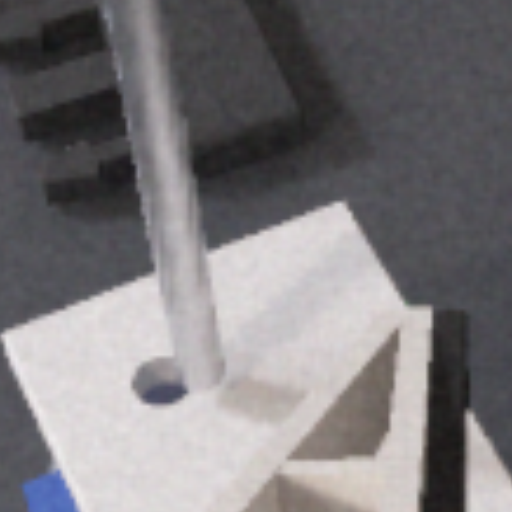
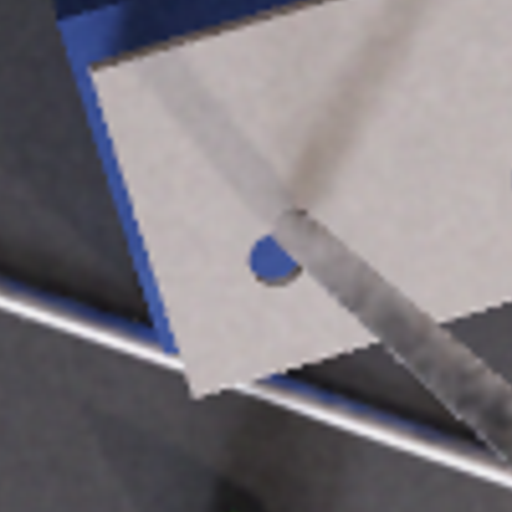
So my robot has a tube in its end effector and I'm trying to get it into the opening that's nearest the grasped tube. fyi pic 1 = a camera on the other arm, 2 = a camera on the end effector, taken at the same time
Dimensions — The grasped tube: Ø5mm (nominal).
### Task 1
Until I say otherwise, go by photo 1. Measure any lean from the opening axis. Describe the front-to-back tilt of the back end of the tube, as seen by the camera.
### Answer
Leaning toward the camera
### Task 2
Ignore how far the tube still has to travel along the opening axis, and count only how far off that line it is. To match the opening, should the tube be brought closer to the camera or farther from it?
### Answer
Farther
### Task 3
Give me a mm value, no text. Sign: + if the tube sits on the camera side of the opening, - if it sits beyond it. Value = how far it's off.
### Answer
1.9
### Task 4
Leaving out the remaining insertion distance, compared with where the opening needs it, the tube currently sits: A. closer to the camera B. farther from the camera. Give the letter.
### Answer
A
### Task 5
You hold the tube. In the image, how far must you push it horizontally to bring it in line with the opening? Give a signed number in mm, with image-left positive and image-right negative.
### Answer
+4.1 mm
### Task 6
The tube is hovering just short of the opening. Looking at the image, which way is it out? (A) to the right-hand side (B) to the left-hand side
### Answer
A
